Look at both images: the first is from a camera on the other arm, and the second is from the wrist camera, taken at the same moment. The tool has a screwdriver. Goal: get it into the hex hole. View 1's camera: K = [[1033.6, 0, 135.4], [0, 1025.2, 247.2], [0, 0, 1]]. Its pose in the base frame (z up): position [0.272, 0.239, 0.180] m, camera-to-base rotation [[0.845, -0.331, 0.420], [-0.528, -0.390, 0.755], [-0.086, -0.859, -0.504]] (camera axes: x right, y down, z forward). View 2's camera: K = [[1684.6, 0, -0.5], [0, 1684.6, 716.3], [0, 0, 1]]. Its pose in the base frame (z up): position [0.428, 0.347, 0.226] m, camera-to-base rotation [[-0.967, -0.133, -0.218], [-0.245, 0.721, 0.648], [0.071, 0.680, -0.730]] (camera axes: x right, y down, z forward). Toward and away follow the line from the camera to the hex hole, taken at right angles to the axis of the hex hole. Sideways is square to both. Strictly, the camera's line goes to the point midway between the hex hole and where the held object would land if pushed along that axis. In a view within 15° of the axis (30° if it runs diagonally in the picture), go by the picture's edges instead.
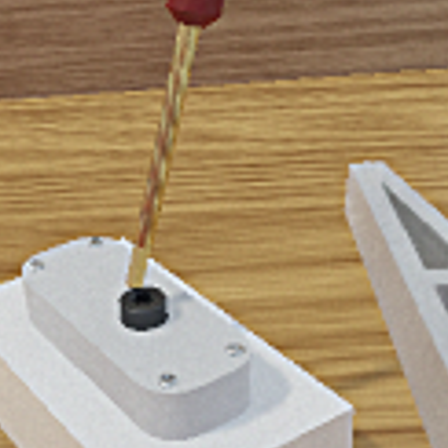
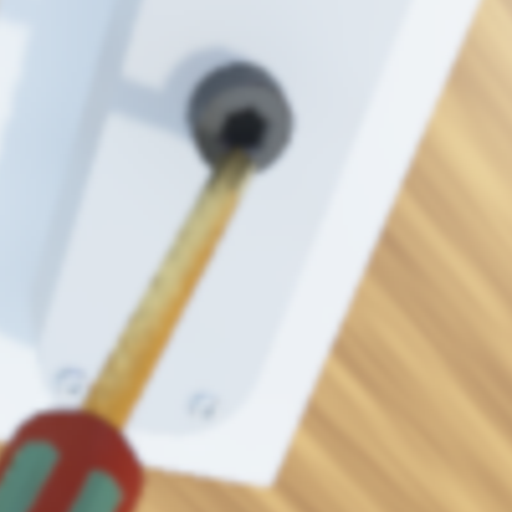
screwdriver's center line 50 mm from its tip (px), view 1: [179, 76]
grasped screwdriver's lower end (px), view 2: [236, 166]
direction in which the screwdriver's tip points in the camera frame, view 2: [0.31, -0.63, 0.71]
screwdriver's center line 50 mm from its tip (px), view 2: [118, 387]
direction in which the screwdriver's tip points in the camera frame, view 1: [-0.20, 0.94, 0.26]
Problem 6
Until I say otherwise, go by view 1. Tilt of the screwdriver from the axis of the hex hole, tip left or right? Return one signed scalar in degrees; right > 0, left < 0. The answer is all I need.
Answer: -17
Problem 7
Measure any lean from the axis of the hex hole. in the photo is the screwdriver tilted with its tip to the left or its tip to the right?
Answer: left
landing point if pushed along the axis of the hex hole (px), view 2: [234, 160]
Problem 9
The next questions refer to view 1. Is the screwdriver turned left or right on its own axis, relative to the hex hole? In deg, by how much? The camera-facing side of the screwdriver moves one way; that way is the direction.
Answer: Unclear from this view: probably between 2 deg left and 30 deg right. I'd look again from closer, or from another side.
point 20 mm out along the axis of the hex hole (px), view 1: [134, 223]
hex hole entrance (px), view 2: [244, 132]
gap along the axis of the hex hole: 1.6 mm
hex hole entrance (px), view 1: [142, 297]
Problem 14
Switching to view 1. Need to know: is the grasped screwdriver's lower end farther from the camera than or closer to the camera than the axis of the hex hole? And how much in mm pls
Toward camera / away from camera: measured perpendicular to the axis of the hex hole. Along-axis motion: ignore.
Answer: farther, 2.9 mm
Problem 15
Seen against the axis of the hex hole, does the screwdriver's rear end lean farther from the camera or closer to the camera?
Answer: farther
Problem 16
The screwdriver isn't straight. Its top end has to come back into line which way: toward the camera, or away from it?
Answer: toward
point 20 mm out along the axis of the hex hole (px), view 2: [279, 216]
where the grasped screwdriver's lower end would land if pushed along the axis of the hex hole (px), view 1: [134, 291]
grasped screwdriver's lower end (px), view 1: [134, 286]
